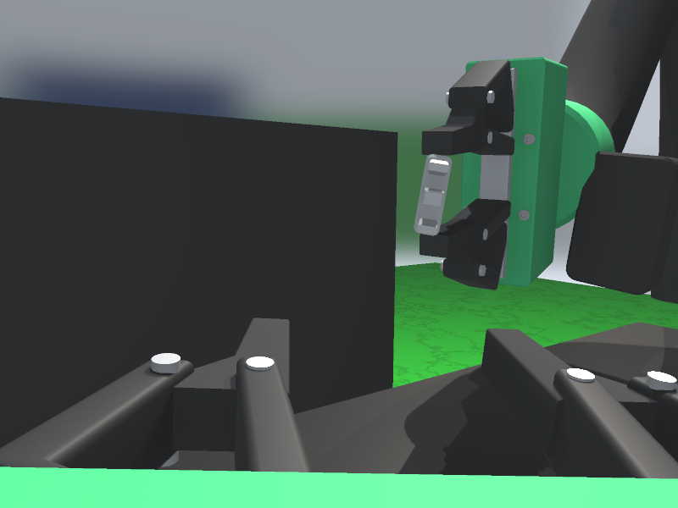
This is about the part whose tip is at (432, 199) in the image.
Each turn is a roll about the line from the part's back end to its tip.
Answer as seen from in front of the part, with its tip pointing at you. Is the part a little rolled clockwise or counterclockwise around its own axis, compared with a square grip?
Clockwise
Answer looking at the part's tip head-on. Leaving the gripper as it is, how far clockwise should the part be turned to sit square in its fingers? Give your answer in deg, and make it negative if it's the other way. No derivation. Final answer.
-9
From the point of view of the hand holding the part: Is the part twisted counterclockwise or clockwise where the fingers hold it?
Counterclockwise
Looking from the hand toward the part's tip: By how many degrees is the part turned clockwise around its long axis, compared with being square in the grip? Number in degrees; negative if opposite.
-9
